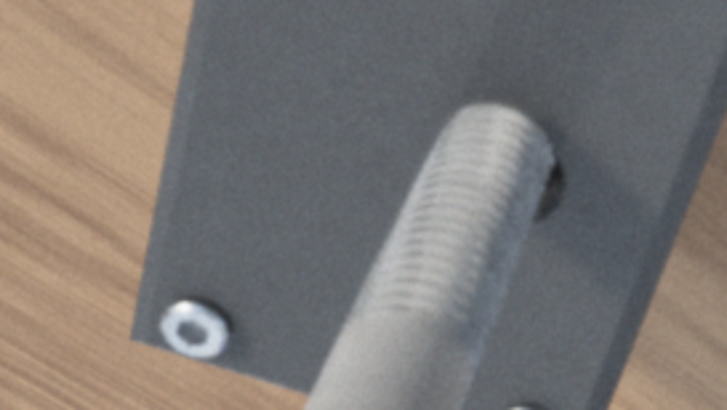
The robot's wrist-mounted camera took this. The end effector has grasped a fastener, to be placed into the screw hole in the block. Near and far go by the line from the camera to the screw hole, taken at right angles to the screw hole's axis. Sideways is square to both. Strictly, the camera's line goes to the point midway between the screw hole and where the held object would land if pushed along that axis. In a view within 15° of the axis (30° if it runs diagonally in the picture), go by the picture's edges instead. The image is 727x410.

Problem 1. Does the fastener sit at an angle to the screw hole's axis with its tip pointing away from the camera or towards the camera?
Towards
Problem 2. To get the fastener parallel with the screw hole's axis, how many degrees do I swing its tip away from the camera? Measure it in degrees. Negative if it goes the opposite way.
5
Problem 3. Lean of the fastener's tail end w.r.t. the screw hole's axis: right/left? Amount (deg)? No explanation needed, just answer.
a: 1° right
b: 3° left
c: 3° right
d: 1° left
c
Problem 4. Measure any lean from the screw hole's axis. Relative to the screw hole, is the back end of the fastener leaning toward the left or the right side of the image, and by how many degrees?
Toward the right side, 3 degrees
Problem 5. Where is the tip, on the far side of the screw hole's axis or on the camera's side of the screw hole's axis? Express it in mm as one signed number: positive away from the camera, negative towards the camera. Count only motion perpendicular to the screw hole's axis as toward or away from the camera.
-2.7
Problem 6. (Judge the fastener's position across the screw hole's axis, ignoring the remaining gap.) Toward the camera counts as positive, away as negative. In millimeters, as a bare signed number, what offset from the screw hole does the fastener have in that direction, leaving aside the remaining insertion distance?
2.7
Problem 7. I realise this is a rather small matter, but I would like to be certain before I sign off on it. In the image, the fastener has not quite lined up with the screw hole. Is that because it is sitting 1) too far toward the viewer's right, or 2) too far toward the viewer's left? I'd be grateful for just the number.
2
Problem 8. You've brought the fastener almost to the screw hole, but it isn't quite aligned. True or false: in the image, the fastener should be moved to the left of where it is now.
False
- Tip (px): (497, 148)
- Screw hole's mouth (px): (508, 177)
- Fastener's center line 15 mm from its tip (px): (441, 279)
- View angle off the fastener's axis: 37°
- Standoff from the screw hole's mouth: 1.4 mm
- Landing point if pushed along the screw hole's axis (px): (502, 139)
